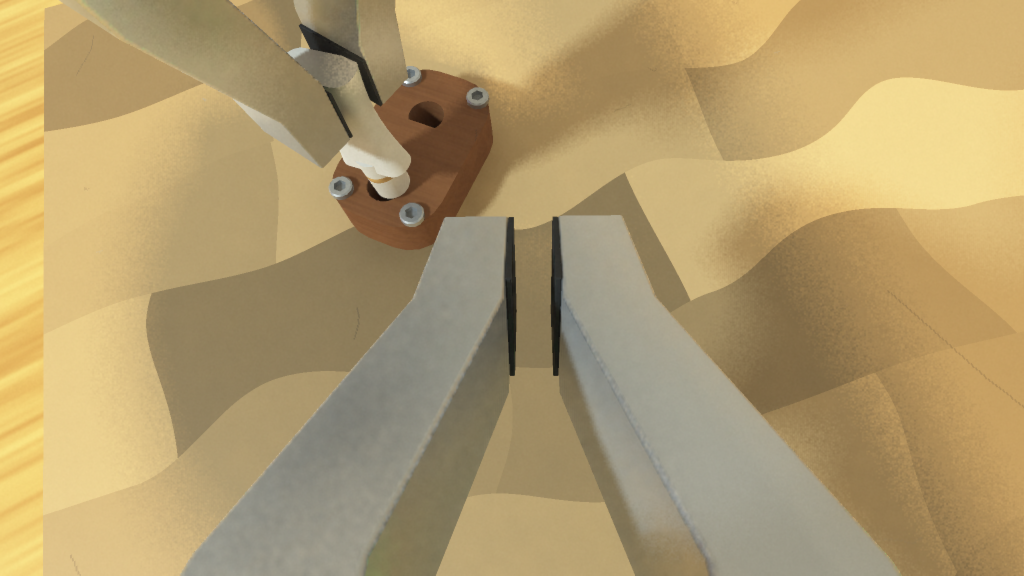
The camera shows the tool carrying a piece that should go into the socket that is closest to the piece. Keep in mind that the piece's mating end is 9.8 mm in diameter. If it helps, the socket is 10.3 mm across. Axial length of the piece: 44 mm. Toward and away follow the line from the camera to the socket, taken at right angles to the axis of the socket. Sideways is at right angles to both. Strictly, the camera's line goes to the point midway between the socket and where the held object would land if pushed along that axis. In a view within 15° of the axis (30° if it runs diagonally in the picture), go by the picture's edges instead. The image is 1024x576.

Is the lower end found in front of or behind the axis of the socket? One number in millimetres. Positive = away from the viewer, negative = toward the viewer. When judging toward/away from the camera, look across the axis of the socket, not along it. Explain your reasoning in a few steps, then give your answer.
Lower end at [393, 184], socket at [385, 184]
Gap along the axis ≈ 0.8 mm
Pushed straight in, it lands at [394, 185]
Its miss has a component of 4.7 px toward the viewer
Scale that way ≈ 3.02 px/mm
Offset = 4.7 / 3.02 = 1.6 mm
Answer: -1.6

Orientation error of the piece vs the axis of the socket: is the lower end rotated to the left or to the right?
Right

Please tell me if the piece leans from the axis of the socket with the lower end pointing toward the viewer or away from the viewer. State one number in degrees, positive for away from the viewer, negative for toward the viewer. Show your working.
Lower end at [393, 184]
30 mm back along its center line: [346, 111]
If it were straight, that would be at [362, 115]
The difference has a component of 10.5 px away from the viewer
At about 3.41 px/mm, that's 10.5 / 3.41 = 3.1 mm
Its top leans asin(3.1 / 30) = 6° that way, so its lower end points toward the viewer
Answer: -6
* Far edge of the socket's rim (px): [378, 170]
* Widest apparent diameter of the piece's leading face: 34 px
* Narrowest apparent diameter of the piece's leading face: 26 px
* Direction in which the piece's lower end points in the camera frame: [0.20, 0.42, 0.89]
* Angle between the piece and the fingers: 8°
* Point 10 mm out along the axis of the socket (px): [375, 164]
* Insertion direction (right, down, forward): [0.06, 0.38, 0.92]
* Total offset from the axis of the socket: 2.6 mm
